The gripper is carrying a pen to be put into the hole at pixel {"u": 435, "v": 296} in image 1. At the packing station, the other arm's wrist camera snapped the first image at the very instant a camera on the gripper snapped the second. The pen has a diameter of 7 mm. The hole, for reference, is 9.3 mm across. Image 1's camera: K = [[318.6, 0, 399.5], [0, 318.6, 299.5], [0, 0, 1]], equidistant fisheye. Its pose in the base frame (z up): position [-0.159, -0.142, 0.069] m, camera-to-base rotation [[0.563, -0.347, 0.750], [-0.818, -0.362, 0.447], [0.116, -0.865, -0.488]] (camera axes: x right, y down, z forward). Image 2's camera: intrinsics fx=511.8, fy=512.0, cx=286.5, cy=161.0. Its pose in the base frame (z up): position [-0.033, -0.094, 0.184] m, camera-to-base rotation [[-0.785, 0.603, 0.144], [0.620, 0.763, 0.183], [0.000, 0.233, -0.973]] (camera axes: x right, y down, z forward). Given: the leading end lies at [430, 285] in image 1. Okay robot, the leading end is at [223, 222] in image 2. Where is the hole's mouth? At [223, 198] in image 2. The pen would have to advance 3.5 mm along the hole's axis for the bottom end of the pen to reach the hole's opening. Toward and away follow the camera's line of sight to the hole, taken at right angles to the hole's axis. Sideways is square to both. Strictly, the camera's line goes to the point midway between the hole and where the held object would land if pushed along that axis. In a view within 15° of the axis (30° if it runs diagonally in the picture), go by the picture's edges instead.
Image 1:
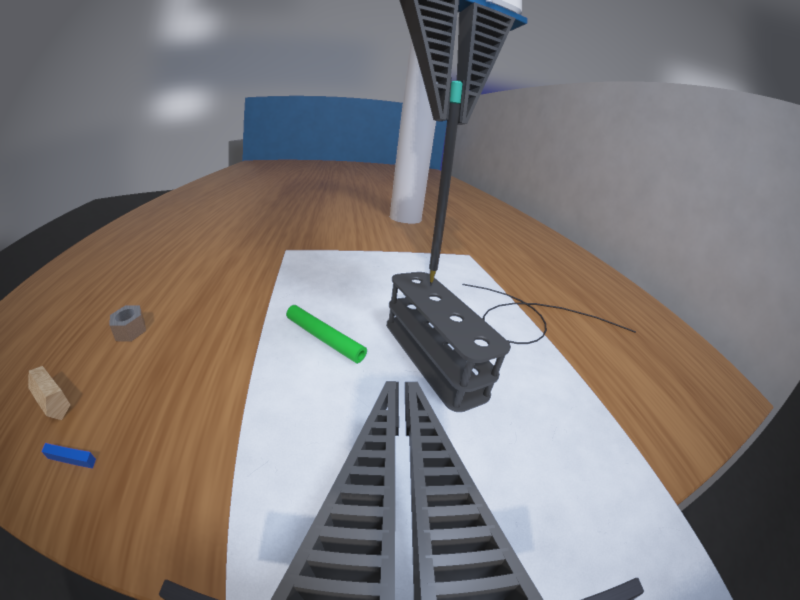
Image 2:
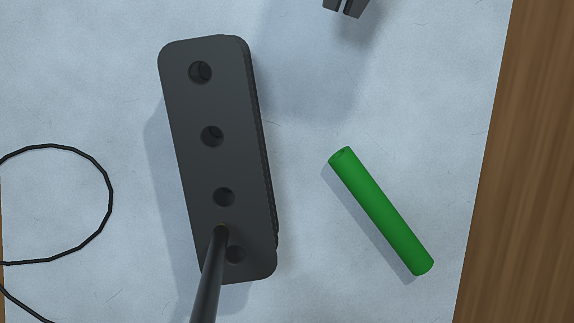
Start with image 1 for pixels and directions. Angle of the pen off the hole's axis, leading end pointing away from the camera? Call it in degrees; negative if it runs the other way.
4.9
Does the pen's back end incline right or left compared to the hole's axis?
Left
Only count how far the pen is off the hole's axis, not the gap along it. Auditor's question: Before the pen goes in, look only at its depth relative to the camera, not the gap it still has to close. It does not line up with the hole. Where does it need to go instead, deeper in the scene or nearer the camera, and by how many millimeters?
Nearer the camera, 9.5 mm
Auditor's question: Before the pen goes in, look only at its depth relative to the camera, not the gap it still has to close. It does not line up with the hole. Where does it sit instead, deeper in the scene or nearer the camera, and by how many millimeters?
Deeper in the scene, 9.5 mm
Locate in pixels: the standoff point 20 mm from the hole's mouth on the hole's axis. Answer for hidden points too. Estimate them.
[439, 272]
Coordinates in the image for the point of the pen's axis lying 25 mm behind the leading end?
[435, 256]
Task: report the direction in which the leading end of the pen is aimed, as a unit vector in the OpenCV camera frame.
[-0.07, 0.83, 0.56]
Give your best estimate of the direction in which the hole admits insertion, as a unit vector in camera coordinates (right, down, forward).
[-0.12, 0.86, 0.49]
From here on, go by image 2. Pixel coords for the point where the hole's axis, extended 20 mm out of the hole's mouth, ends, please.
[217, 212]
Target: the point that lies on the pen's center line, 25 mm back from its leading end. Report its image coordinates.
[219, 240]
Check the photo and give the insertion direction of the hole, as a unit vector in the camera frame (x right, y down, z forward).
[0.00, -0.23, 0.97]
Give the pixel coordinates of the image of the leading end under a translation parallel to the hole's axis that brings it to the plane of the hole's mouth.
[223, 220]
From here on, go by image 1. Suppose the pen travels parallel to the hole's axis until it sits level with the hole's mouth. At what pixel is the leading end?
[430, 289]
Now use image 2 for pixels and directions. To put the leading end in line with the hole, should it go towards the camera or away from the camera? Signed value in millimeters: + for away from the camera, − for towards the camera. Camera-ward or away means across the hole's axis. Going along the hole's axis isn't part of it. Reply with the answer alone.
-10.0
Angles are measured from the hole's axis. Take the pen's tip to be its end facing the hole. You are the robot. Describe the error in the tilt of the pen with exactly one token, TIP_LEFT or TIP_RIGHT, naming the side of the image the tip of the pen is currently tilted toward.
TIP_LEFT
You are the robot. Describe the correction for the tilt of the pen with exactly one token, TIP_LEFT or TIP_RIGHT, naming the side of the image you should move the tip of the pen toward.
TIP_RIGHT
